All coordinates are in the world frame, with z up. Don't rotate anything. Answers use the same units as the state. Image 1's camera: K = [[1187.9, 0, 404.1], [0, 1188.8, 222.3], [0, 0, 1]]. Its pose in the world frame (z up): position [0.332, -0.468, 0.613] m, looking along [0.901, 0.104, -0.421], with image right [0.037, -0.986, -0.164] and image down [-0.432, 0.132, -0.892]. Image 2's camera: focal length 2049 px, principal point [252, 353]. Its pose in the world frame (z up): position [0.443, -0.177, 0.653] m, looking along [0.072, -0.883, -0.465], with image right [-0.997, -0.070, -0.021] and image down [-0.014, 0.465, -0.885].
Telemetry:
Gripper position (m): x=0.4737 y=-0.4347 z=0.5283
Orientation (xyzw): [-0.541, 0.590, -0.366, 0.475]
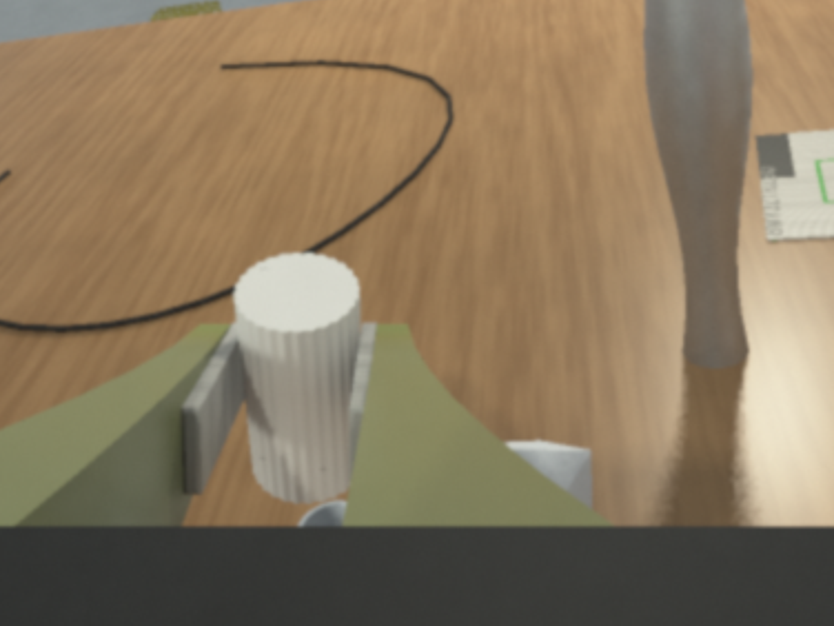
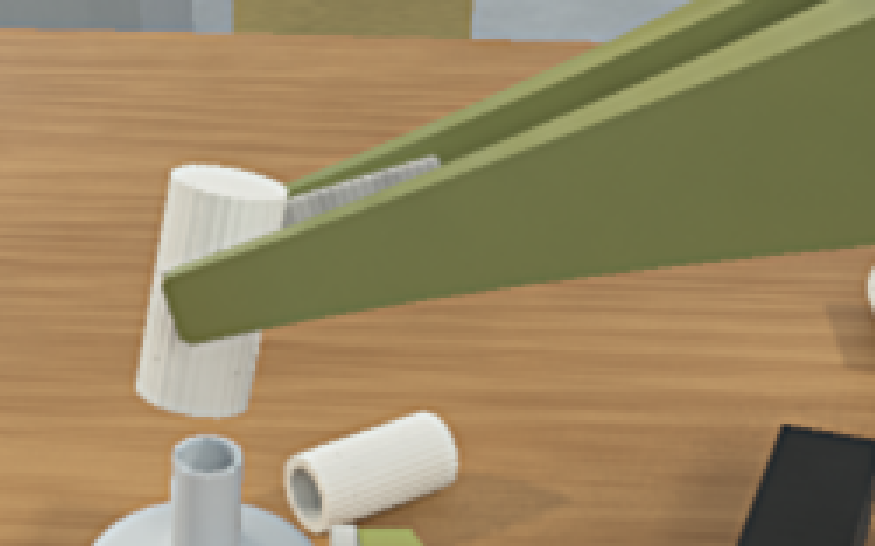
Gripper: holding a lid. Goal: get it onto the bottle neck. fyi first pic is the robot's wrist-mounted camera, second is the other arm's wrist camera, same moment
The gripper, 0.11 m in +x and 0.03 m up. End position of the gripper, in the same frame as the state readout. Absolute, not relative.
x=0.5837 y=-0.4347 z=0.5583
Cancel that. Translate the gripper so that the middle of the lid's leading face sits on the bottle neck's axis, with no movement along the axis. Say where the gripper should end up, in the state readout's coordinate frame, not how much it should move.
x=0.4713 y=-0.4350 z=0.5282
